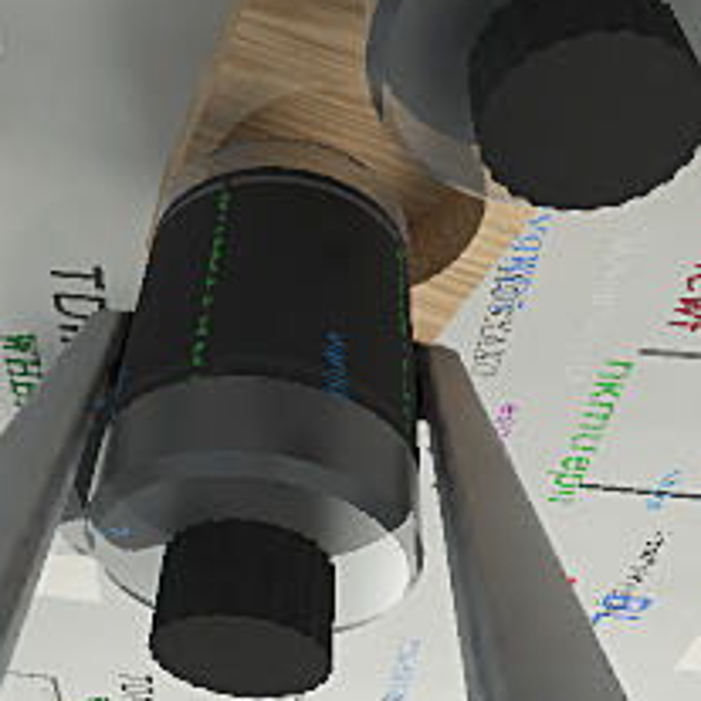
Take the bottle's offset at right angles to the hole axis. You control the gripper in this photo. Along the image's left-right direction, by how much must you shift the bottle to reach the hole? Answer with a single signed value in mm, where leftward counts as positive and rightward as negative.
-11 mm
